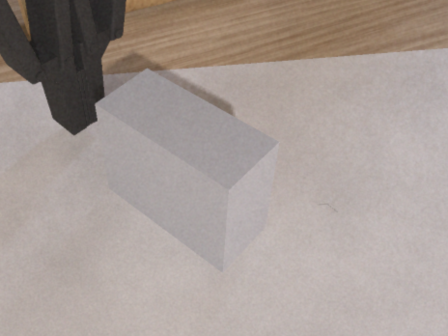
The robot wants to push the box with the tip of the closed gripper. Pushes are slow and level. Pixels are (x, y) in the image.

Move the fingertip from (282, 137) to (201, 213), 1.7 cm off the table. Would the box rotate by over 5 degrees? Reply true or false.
true
